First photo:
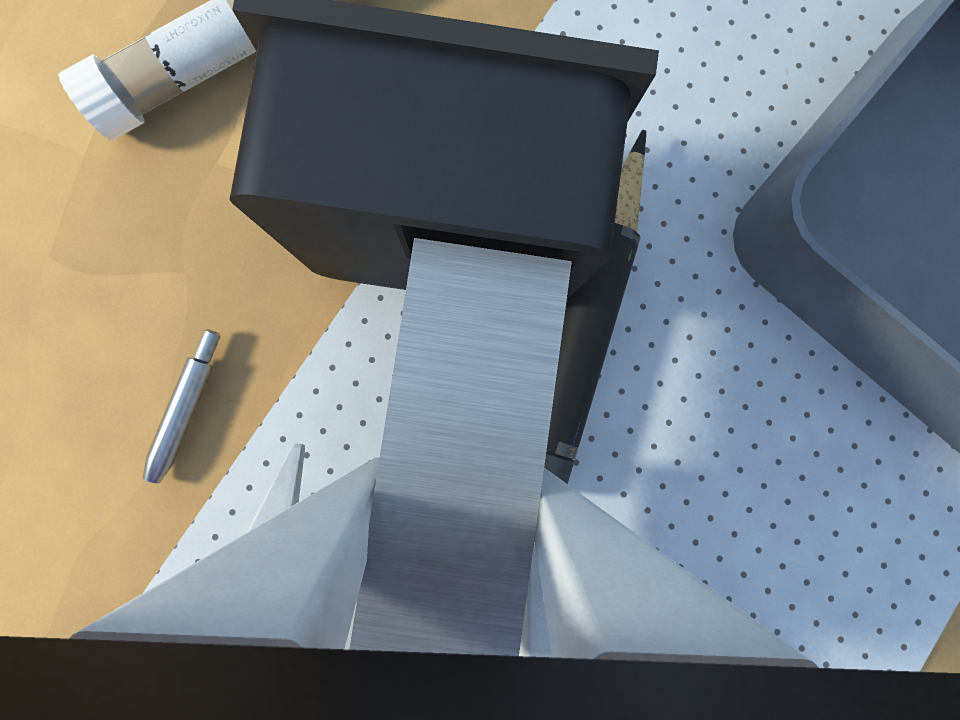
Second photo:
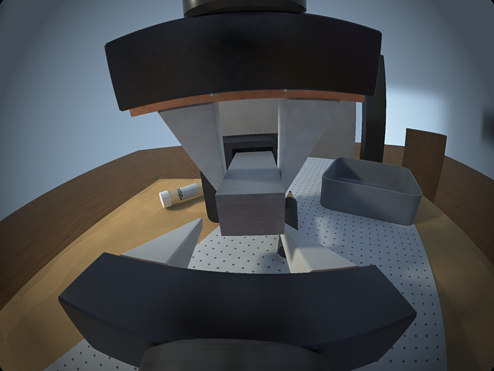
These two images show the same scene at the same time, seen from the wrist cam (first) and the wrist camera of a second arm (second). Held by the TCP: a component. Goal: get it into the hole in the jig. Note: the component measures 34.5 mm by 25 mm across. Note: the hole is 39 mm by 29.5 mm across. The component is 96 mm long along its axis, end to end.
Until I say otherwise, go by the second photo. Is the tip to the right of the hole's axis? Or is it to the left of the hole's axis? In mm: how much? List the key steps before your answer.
Tip at [254, 164], hole at [253, 163]
Gap along the axis ≈ 1.3 mm
Pushed straight in, it lands at [254, 164]
Its miss has a component of 1.2 px right
Scale that way ≈ 1.02 px/mm
Offset = 1.2 / 1.02 = 1.2 mm
Final answer: right, 1.2 mm
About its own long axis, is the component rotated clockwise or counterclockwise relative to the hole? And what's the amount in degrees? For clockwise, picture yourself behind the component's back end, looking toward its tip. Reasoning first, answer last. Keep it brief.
Across its tip, its midline runs from [237, 165] to [272, 163]
Matched to the hole, that would run from [237, 165] to [272, 163]
So it's rolled about 0°
Final answer: 0°
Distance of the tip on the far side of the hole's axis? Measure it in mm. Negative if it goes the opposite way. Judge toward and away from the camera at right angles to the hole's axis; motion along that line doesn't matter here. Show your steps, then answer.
The second photo: tip at [254, 164], hole at [253, 163]
The first photo: tip at [490, 262], hole at [486, 255]
Let g be the gap along the axis, d the offset away from the second photo's camera, and s the offset to the right in the second photo
s ≈ 1.1 mm
In the second photo it looks 0.9 mm out along the axis: 0.27 g + 0.96 d - 0.01 s = 0.9
In the first photo it looks 1.5 mm out along the axis: 0.97 g + 0.23 d + 0.03 s = 1.5
Solving: g = 1.4 mm, d = 0.6 mm
Final answer: +0.6
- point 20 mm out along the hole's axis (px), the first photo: [474, 339]
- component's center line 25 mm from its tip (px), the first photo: [475, 366]
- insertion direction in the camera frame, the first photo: [0.14, -0.99, 0.09]
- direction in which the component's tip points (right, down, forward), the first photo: [0.14, -0.99, 0.09]
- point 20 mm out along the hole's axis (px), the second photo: [252, 169]
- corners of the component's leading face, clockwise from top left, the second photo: [235, 152], [271, 151], [272, 175], [238, 177]
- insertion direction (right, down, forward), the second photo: [0.05, -0.38, 0.92]
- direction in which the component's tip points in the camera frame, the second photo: [0.05, -0.38, 0.92]
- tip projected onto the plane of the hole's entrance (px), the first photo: [491, 256]
